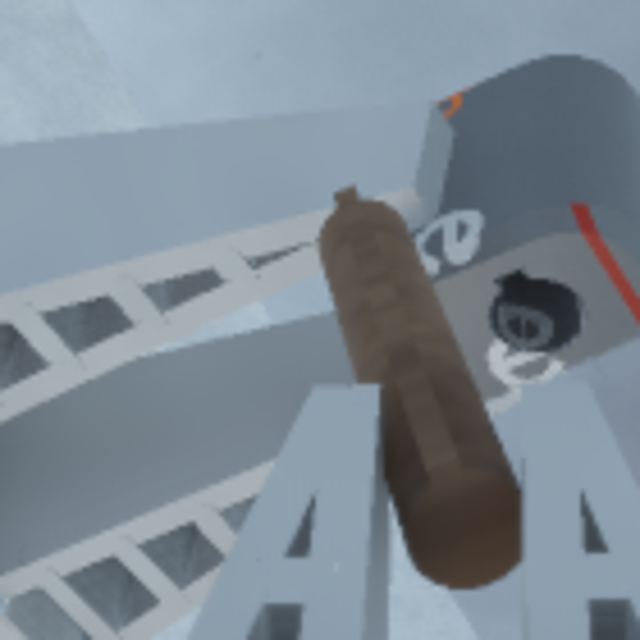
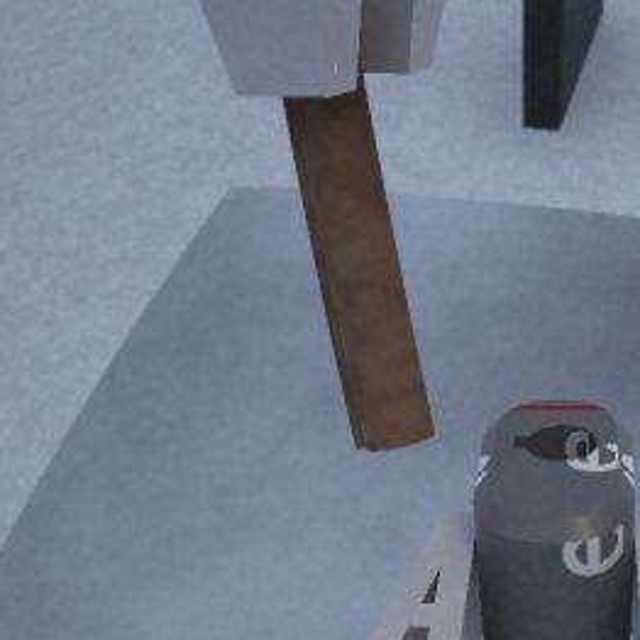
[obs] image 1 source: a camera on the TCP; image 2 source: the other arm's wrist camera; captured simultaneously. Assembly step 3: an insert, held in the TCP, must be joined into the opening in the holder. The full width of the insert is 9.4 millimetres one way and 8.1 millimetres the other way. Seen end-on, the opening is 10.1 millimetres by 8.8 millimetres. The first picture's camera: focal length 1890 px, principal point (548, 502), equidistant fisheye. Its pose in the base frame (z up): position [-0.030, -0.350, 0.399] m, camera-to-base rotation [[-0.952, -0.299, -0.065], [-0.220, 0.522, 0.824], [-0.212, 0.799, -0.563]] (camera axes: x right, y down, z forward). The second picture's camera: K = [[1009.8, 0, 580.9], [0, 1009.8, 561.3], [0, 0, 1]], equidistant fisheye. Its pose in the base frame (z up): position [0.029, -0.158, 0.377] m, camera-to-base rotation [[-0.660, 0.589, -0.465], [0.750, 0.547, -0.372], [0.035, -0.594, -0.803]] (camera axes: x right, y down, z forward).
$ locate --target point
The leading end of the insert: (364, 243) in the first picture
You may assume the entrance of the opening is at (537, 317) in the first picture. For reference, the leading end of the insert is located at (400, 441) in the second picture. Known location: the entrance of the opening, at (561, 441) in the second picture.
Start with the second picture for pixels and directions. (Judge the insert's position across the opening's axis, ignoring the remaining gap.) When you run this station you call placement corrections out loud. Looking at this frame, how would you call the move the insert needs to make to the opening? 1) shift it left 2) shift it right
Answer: 2
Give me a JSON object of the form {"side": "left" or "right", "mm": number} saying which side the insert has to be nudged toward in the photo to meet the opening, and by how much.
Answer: {"side": "right", "mm": 19.0}
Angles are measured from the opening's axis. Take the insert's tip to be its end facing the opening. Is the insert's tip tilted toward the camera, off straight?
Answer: Yes.
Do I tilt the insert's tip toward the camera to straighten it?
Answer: No.
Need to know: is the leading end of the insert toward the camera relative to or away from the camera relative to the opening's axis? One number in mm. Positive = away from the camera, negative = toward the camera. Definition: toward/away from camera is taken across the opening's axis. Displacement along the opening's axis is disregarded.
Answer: -5.6
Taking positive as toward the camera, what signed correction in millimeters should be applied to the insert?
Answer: -5.6 mm
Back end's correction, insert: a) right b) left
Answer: a
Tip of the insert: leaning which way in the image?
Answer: Right
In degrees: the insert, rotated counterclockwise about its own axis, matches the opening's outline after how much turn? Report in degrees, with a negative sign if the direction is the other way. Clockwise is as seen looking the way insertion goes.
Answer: +12
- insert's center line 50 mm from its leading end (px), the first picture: (460, 509)
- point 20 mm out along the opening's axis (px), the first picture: (542, 466)
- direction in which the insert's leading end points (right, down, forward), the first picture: [-0.21, -0.46, 0.86]
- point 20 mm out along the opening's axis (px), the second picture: (559, 288)
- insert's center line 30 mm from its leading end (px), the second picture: (346, 183)
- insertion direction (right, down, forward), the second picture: [0.00, 0.80, 0.60]
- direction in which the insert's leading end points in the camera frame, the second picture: [0.17, 0.93, 0.33]
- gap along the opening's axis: 4.7 mm
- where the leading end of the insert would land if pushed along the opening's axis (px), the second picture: (404, 475)
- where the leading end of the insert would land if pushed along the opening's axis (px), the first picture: (366, 211)
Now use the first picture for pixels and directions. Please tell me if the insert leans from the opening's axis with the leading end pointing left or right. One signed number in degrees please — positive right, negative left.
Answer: -10
